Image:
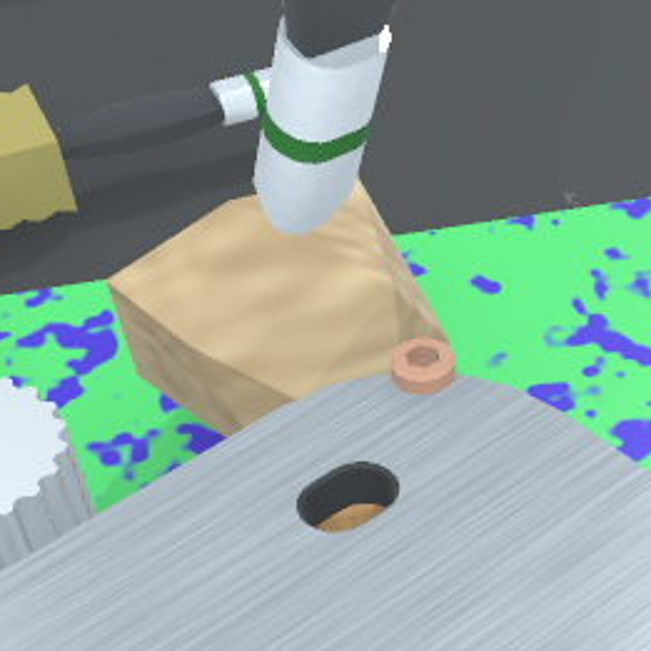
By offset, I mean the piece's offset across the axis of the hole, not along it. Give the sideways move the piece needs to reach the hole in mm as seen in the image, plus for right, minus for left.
+0.6 mm
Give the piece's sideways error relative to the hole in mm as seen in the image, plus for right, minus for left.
-0.6 mm
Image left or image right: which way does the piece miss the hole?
Image left
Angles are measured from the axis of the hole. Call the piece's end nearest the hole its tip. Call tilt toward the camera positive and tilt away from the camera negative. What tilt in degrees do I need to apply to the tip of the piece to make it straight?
+13°
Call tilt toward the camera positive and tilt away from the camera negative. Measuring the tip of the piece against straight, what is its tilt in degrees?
-13°
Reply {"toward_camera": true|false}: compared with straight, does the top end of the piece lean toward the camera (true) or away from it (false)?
{"toward_camera": true}
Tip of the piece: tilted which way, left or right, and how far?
16° to the left
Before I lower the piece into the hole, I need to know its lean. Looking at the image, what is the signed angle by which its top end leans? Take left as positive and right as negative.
-16°
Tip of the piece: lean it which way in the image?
Right
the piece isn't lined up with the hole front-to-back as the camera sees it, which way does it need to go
forward, toward the camera
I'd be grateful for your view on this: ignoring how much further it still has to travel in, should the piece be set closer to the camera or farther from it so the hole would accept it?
closer
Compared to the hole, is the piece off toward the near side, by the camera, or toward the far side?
Toward the far side, 1.2 mm.
